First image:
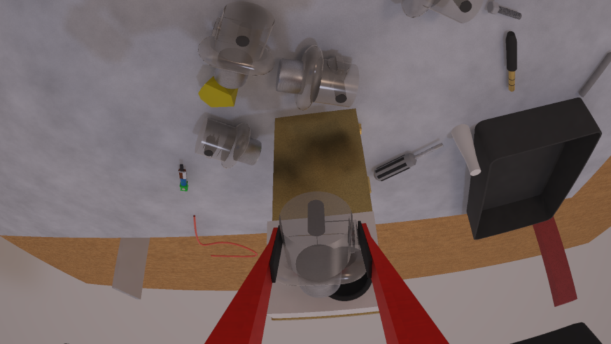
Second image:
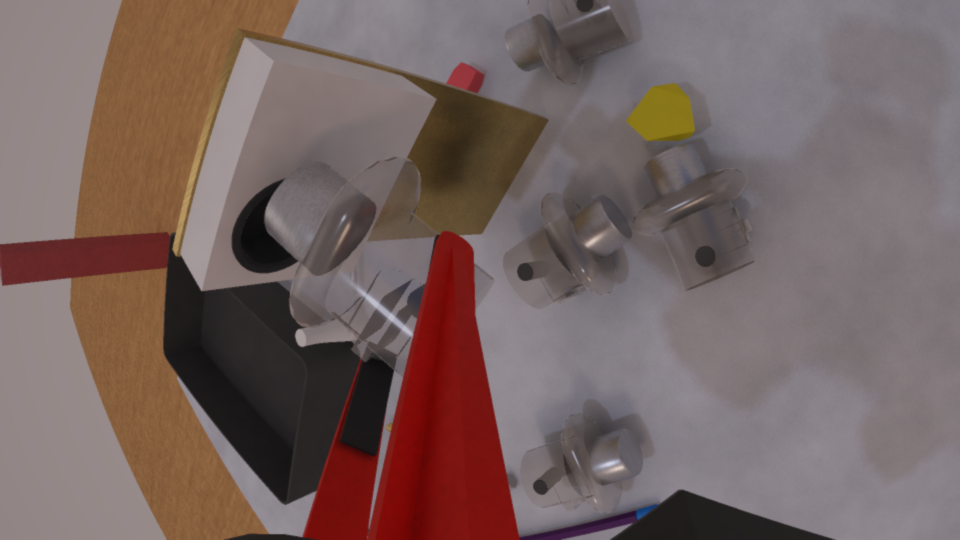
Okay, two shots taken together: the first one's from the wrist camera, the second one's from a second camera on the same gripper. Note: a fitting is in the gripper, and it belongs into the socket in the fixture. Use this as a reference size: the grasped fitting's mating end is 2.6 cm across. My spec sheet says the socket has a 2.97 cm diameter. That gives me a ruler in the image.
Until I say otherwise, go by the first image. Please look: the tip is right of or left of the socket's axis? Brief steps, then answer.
Tip at [319, 280], socket at [344, 273]
Gap along the axis ≈ 6.4 mm
Pushed straight in, it lands at [321, 282]
Its miss has a component of 25.7 px left
Scale that way ≈ 1.6 px/mm
Offset = 25.7 / 1.6 = 16.1 mm
Final answer: Left

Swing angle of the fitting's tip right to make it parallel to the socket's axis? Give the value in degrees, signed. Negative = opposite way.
8

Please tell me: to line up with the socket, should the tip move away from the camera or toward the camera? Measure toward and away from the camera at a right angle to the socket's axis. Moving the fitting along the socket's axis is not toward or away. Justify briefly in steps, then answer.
The first image: tip at [319, 280], socket at [344, 273]
The second image: tip at [296, 197], socket at [284, 228]
Let g be the gap along the axis, d the offset away from the first image's camera, and s the offset to the right in the first image
s ≈ -16.1 mm
In the first image it looks -2.4 mm out along the axis: 0.27 g + 0.95 d + 0.14 s = -2.4
In the second image it looks -4.5 mm out along the axis: 0.75 g + 0.41 d + 0.52 s = -4.5
Solving: g = 6.2 mm, d = -1.9 mm
Final answer: Away

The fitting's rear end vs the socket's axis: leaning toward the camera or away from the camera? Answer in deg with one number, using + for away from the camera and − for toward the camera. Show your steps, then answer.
If it were straight, the fitting would be seen about 16° from end-on
It's seen about 31° from end-on
Its rear end leans 31 - 16 = 15° away from the camera, so its tip points toward the camera
Final answer: 15

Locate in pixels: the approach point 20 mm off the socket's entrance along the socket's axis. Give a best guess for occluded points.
[343, 263]

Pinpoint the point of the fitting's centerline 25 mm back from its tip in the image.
[318, 257]

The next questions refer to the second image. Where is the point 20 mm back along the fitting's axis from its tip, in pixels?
[345, 239]

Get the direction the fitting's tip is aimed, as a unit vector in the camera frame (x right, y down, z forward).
[-0.77, -0.63, 0.12]

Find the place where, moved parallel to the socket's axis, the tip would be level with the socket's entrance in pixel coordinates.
[286, 185]

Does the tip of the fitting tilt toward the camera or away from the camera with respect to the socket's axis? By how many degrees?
16° toward

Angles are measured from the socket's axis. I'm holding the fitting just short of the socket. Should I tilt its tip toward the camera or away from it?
Away from the camera.
